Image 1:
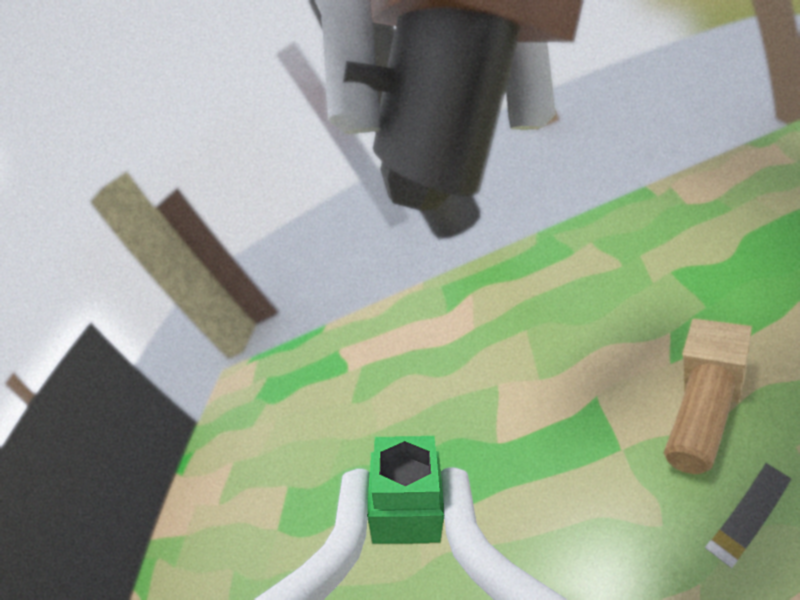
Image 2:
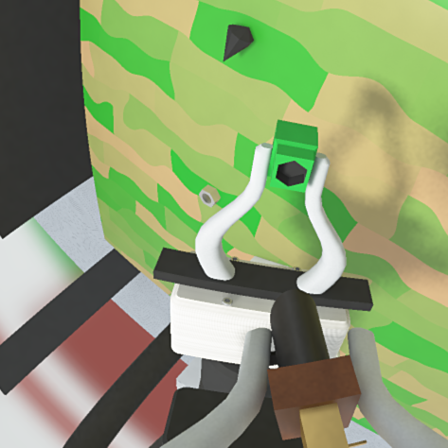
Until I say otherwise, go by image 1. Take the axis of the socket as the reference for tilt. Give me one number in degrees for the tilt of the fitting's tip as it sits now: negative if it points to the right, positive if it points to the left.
+12°
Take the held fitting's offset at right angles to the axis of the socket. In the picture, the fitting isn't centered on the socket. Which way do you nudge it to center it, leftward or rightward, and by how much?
Leftward, 1.7 mm
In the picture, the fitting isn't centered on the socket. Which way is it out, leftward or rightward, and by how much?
Rightward, 1.7 mm
